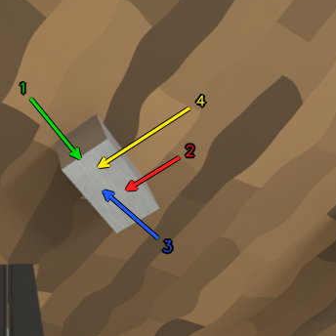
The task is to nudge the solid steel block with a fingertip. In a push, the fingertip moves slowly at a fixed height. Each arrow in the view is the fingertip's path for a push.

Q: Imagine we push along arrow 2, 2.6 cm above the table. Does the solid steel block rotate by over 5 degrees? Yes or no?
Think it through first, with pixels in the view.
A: The push goes from (178, 158) to (127, 189).
In the view, it goes mostly left.
The center of mass is at (106, 174). Projected to the push's height, it's at (109, 182).
The push's line passes below the center of mass.
Pushing left, below the center of mass, turns it clockwise.
Answer: Yes
